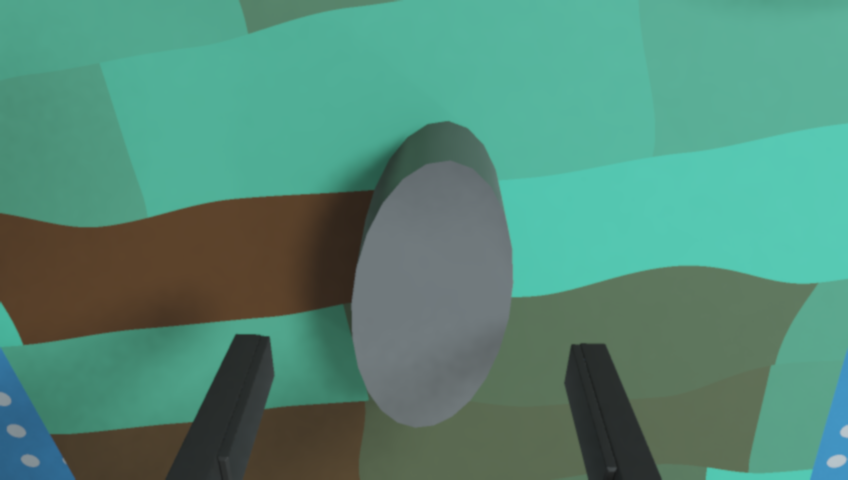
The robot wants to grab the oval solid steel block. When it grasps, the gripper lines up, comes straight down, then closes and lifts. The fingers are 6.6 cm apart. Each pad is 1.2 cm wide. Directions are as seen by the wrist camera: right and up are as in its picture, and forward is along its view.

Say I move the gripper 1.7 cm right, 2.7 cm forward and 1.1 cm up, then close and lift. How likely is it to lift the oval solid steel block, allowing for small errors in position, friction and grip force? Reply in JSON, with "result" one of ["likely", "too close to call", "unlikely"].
{"result": "too close to call"}

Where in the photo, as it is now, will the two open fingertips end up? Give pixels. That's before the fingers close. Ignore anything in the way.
(359, 294) and (607, 301)
